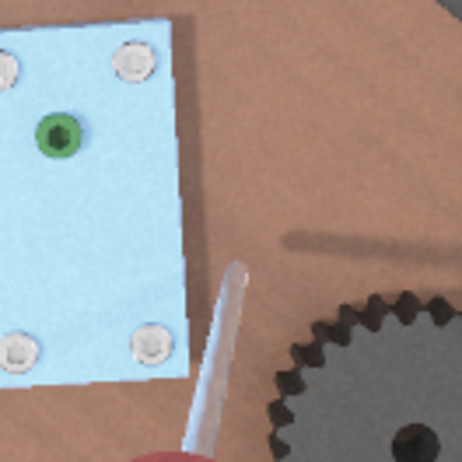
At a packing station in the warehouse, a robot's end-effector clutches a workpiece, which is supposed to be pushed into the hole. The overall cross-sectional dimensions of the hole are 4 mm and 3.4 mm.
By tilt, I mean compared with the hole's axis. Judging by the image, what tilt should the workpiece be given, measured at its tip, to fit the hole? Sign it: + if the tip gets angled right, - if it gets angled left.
-9°

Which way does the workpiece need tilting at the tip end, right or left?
Left

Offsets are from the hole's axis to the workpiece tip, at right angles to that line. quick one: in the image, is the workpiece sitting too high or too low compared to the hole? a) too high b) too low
b

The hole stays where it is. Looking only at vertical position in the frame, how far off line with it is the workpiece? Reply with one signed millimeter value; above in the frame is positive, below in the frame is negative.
-18.3 mm

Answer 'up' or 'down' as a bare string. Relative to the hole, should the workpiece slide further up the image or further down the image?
up

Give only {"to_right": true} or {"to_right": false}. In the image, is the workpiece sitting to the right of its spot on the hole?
{"to_right": true}

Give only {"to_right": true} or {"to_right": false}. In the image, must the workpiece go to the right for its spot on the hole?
{"to_right": false}

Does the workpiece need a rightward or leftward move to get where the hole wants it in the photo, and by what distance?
Leftward, 25.5 mm

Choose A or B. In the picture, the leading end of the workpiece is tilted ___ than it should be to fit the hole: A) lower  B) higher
B

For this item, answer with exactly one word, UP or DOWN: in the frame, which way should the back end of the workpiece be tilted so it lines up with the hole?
UP

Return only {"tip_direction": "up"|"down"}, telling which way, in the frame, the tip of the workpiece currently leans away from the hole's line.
{"tip_direction": "up"}
